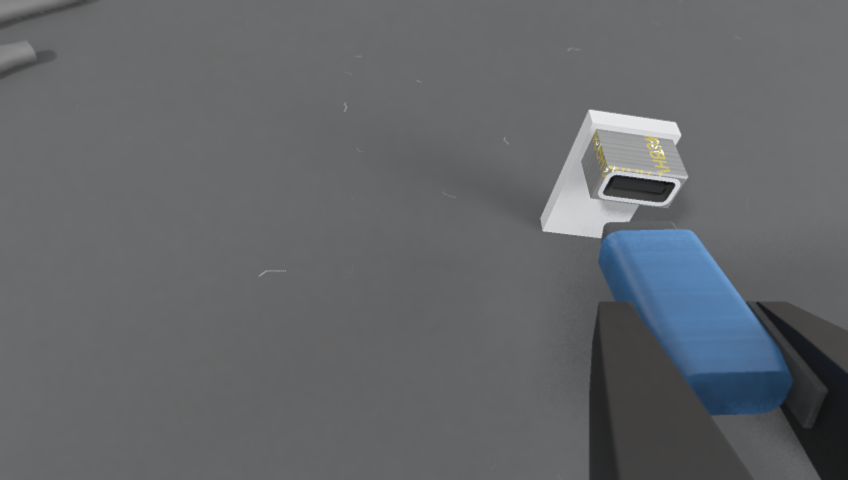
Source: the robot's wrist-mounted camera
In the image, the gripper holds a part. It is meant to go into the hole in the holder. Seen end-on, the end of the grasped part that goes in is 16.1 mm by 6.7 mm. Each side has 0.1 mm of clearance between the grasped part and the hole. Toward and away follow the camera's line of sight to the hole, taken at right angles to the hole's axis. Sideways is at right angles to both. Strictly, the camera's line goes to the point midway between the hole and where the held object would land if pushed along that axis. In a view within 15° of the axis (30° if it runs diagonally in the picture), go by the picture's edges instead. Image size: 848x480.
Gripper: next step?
Tilt the part's tail end 8 degrees left and 12 degrees farther from the camera, pivoting on its leading end. Turn it 10 degrees clockwise, as seen from its tail end. Move the part 3.5 mm right and 1.9 mm closer to the camera. Then guide it straight in.
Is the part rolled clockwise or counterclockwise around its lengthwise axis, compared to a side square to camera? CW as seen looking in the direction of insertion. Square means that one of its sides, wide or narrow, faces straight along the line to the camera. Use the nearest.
clockwise
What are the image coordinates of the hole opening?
(638, 189)
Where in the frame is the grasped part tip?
(636, 233)
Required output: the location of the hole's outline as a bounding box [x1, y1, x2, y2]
[600, 173, 677, 203]
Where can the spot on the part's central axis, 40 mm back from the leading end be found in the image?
(708, 357)
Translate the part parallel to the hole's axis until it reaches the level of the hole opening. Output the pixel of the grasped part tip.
(625, 198)
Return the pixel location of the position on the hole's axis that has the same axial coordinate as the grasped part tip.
(650, 223)
